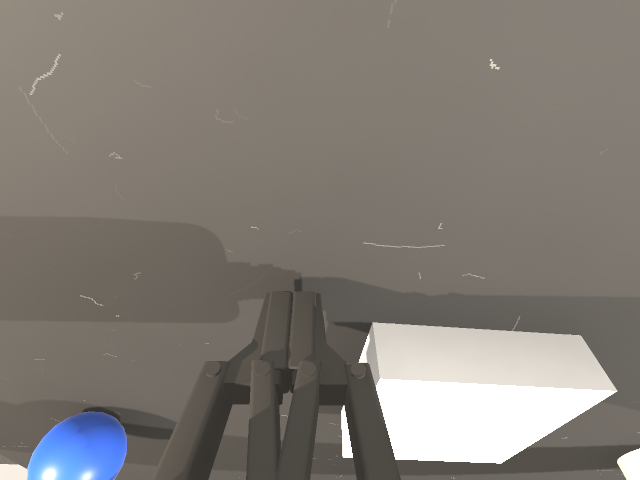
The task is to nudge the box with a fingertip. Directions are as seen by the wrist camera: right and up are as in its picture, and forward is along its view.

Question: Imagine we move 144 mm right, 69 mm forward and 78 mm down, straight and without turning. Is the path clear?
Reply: No.

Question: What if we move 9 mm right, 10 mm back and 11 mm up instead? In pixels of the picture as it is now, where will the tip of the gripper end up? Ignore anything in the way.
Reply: [316, 280]

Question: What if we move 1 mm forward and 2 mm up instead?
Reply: [294, 299]

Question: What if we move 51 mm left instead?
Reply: [163, 305]

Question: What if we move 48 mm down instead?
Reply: [294, 427]

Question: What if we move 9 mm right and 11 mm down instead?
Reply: [316, 334]
